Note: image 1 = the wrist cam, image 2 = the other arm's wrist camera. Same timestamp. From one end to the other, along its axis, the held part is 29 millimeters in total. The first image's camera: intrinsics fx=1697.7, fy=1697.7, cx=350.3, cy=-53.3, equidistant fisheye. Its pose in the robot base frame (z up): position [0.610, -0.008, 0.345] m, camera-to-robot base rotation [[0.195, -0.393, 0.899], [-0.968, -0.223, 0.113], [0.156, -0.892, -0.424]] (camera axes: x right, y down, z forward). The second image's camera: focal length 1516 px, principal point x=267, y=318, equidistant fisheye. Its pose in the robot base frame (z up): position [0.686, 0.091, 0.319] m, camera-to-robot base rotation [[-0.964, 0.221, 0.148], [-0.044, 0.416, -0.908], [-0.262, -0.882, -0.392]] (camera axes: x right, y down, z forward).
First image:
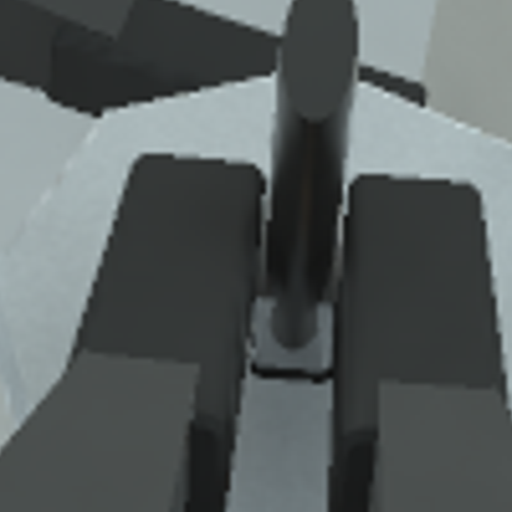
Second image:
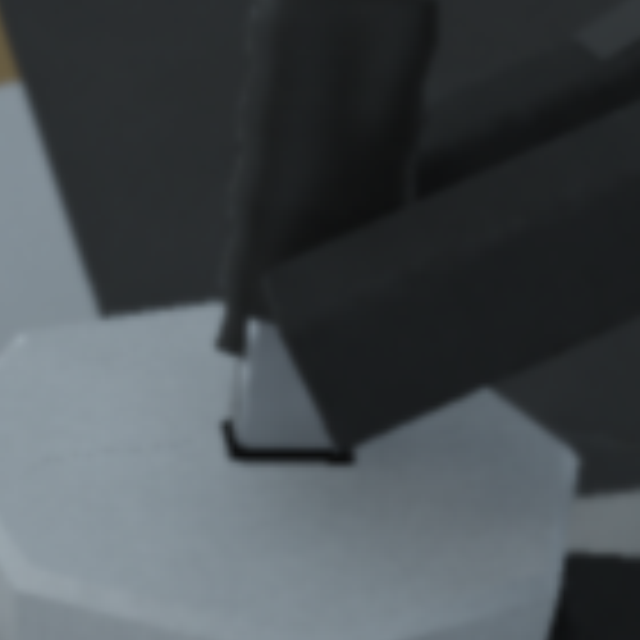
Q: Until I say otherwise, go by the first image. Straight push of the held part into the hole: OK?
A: Yes. It's lined up and straight, so guide it straight in.
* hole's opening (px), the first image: x=295, y=326
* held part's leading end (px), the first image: x=293, y=320
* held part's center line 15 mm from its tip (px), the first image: x=305, y=195
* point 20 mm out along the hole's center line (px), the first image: x=311, y=155
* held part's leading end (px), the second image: x=292, y=429
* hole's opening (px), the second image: x=287, y=441
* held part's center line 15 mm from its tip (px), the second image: x=320, y=217
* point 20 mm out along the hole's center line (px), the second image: x=326, y=155
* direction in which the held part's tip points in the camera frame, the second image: [-0.11, 0.90, 0.42]
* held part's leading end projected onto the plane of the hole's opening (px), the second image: x=290, y=442
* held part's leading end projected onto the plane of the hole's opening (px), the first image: x=293, y=328
